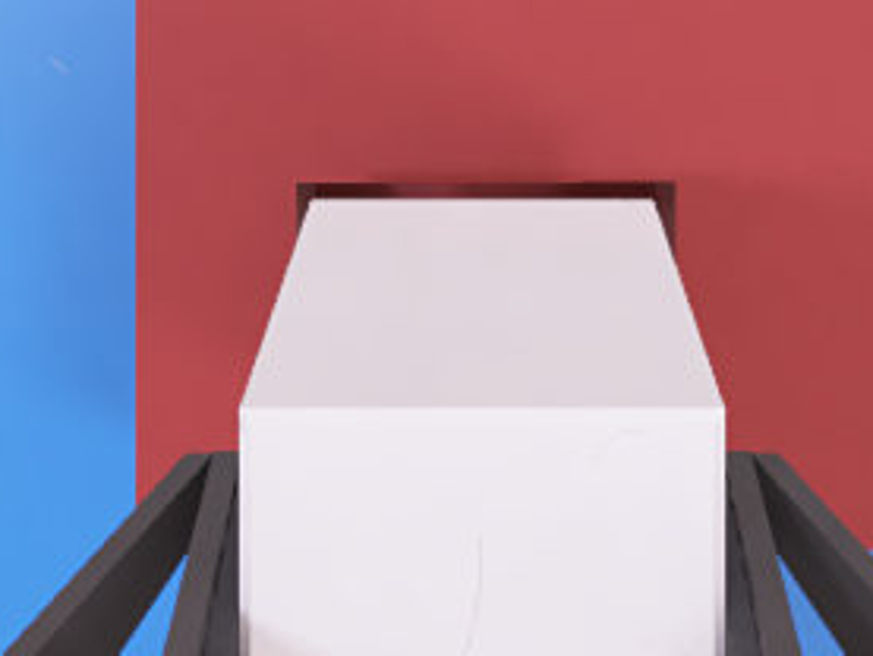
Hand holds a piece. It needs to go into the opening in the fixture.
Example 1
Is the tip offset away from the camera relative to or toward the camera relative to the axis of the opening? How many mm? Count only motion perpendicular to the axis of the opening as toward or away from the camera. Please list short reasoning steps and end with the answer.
Tip at (482, 323), opening at (485, 329)
Gap along the axis ≈ 10.4 mm
Pushed straight in, it lands at (481, 284)
Its miss has a component of 44.8 px toward the camera
Scale that way ≈ 12.37 px/mm
Offset = 44.8 / 12.37 = 3.6 mm
=> 3.6 mm toward
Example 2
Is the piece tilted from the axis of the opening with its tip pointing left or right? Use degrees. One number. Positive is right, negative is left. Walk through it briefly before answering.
Tip at (482, 323)
30 mm back along its center line: (482, 467)
If it were straight, that would be at (484, 470)
The difference has a component of 2.4 px left
At about 16.29 px/mm, that's 2.4 / 16.29 = 0.1 mm
Its tail end leans asin(0.1 / 30) = 0° that way
=> 0
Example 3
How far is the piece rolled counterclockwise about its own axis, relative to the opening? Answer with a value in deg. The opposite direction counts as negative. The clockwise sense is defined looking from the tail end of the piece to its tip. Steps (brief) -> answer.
Across its tip, its midline runs from (320, 323) to (644, 323)
Matched to the opening, that would run from (320, 323) to (644, 323)
So it's rolled about 0°
=> 0
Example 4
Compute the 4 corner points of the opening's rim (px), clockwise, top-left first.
(296, 182), (675, 182), (675, 475), (296, 476)
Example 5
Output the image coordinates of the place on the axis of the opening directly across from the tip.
(486, 370)
